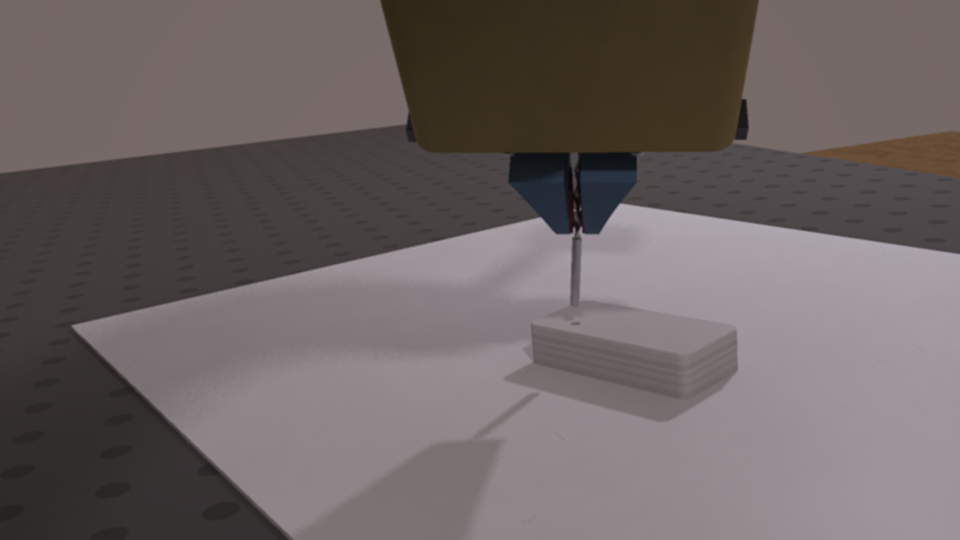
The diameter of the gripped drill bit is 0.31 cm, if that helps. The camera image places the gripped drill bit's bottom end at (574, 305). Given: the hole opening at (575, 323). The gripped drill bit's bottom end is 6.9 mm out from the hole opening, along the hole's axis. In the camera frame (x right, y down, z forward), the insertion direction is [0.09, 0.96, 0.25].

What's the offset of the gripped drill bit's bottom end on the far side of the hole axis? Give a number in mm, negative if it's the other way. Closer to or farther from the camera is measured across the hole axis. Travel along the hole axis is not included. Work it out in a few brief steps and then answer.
Bottom at (574, 305), hole at (575, 323)
Gap along the axis ≈ 6.9 mm
Pushed straight in, it lands at (576, 325)
Its miss has a component of 2.2 px toward the camera
Scale that way ≈ 0.96 px/mm
Offset = 2.2 / 0.96 = 2.3 mm
Answer: -2.3
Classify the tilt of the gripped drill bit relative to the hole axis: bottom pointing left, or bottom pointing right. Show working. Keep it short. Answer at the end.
Bottom at (574, 305)
30 mm back along its center line: (577, 215)
If it were straight, that would be at (568, 214)
The difference has a component of 8.9 px right
At about 3.22 px/mm, that's 8.9 / 3.22 = 2.8 mm
Its back end leans asin(2.8 / 30) = 5° that way, so its bottom points left
Answer: Left
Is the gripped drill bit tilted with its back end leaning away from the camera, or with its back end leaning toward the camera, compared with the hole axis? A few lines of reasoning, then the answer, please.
Bottom at (574, 305)
30 mm back along its center line: (577, 215)
If it were straight, that would be at (568, 214)
The difference has a component of 1.4 px toward the camera
At about 0.64 px/mm, that's 1.4 / 0.64 = 2.2 mm
Its back end leans asin(2.2 / 30) = 4° that way, so its bottom points away from the camera
Answer: Toward
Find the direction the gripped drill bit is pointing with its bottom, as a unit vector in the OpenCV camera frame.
[0.00, 0.94, 0.33]
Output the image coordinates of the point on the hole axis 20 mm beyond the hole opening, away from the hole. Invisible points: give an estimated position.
(571, 264)
